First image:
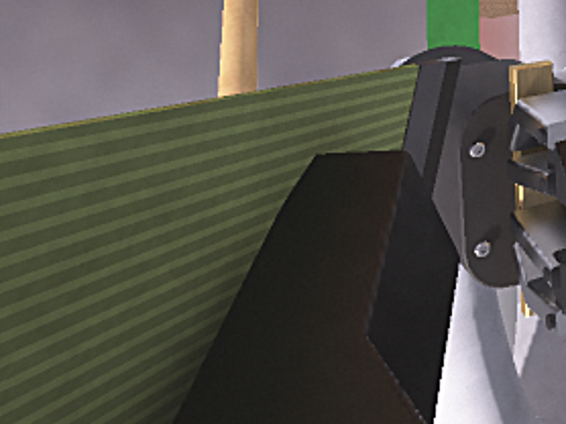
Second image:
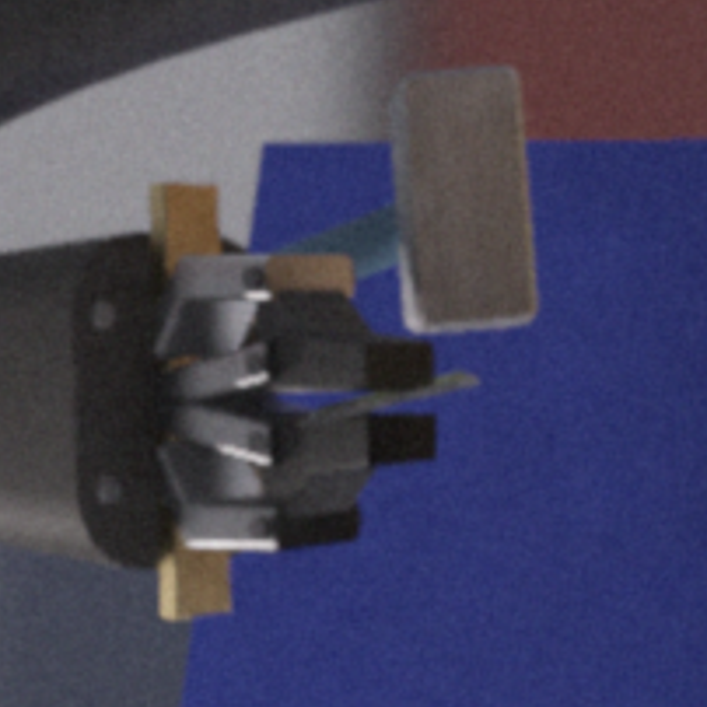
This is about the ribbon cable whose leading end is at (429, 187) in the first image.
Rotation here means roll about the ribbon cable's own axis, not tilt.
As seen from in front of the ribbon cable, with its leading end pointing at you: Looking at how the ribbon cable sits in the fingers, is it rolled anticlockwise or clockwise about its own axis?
Anticlockwise
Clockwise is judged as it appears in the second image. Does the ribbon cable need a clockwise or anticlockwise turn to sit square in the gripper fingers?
Clockwise
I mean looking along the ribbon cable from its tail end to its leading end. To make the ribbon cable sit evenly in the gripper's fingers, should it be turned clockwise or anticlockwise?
Anticlockwise
